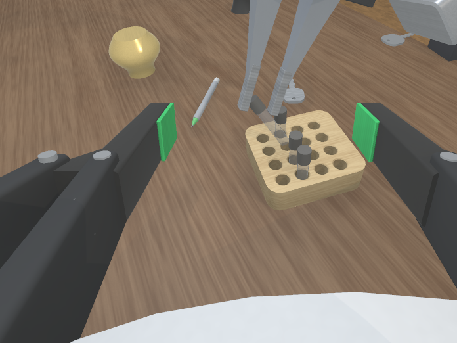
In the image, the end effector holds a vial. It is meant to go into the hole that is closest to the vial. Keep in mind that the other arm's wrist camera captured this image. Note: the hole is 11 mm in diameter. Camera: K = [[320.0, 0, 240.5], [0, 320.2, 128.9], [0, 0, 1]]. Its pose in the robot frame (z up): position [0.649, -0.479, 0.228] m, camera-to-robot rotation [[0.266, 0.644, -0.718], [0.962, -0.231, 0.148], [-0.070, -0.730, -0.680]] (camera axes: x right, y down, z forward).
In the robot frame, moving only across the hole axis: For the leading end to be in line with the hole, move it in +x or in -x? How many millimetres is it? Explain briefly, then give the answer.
Move right ≈ 1.6 mm, along [0.39, 0.92, 0.00]
Move away from the camera ≈ -0.7 mm, along [-0.92, 0.39, 0.00]
x: 1.6 × 0.39 + -0.7 × -0.92 = 1.3 mm
Final answer: +x, 1.3 mm
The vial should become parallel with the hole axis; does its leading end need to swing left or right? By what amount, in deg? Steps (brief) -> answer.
Leading end at [285, 142]
50 mm back along its center line: [252, 99]
If it were straight, that would be at [286, 96]
The difference has a component of 35.3 px left
At about 1.27 px/mm, that's 35.3 / 1.27 = 27.8 mm
Its top leans asin(27.8 / 50) = 34° that way, so its leading end points right
Final answer: left, 34°
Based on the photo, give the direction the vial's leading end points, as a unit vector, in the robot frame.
[0.33, 0.46, -0.82]
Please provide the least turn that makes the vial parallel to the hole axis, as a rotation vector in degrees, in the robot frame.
[-28, 20, 0]
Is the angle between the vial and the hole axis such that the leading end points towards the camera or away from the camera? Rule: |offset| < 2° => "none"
towards
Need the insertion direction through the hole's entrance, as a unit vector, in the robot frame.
[0.00, 0.00, -1.00]
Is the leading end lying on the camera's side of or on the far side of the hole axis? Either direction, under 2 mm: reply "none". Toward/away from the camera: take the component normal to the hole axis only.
none
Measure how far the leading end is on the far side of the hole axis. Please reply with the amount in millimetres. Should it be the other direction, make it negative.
0.7
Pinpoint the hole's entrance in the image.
[287, 145]
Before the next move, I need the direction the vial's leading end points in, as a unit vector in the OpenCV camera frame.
[0.59, 0.70, 0.40]
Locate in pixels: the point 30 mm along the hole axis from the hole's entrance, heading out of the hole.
[288, 120]
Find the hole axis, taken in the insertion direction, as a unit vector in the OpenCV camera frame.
[0.07, 0.73, 0.68]
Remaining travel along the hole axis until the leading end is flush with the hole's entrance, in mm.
3.6 mm
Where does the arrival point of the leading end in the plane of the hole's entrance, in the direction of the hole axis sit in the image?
[285, 145]
